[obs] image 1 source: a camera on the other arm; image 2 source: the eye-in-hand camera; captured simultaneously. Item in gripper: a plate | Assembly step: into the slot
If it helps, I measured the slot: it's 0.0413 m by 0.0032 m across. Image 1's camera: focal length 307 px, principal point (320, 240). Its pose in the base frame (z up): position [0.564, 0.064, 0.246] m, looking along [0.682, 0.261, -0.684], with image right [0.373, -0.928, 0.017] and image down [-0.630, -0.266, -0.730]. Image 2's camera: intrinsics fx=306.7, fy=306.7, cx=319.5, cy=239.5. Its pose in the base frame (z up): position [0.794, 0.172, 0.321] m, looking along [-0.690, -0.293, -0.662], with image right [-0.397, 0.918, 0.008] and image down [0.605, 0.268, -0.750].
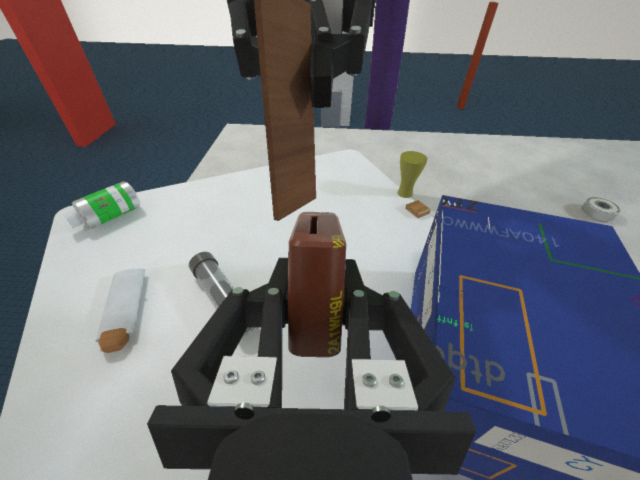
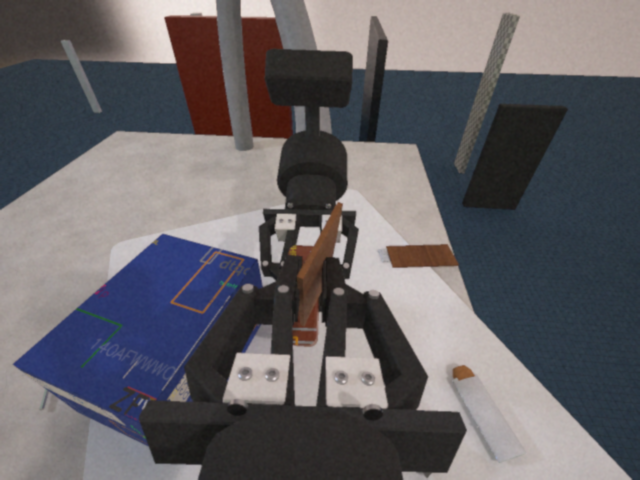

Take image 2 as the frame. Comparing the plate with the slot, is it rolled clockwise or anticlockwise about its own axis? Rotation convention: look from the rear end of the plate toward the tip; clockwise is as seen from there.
clockwise
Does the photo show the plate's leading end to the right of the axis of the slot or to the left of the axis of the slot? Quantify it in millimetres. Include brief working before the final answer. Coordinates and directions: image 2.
Tip at (315, 298), slot at (304, 290)
Gap along the axis ≈ 6.3 mm
Pushed straight in, it lands at (316, 300)
Its miss has a component of 11.7 px to the right
Scale that way ≈ 1.41 px/mm
Offset = 11.7 / 1.41 = 8.3 mm
Final answer: right, 8.3 mm
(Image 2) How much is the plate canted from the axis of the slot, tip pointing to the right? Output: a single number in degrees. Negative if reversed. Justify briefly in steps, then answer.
Tip at (315, 298)
50 mm back along its center line: (318, 271)
If it were straight, that would be at (312, 282)
The difference has a component of 5.6 px to the right
At about 1.86 px/mm, that's 5.6 / 1.86 = 3.0 mm
Its rear end leans asin(3.0 / 50) = 3° that way, so its tip points to the left
Final answer: -3
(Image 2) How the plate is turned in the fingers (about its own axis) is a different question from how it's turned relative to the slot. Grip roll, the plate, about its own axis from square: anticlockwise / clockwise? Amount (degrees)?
clockwise, 23 degrees
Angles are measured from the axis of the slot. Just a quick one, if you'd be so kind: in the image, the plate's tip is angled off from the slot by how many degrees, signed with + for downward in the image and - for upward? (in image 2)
+7°
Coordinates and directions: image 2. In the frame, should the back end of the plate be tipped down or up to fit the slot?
down
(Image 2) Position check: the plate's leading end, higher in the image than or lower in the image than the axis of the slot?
lower
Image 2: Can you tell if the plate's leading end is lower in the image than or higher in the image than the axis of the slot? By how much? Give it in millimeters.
lower, 6.8 mm
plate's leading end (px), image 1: (297, 208)
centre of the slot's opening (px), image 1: (313, 223)
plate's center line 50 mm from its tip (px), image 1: (291, 98)
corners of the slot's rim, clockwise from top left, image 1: (311, 216), (317, 216), (316, 233), (309, 233)
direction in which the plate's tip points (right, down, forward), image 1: [0.03, 0.93, 0.38]
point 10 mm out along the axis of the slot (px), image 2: (303, 287)
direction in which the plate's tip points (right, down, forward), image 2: [-0.04, 0.46, 0.89]
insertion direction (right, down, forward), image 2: [0.02, 0.35, 0.94]
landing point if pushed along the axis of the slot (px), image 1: (297, 220)
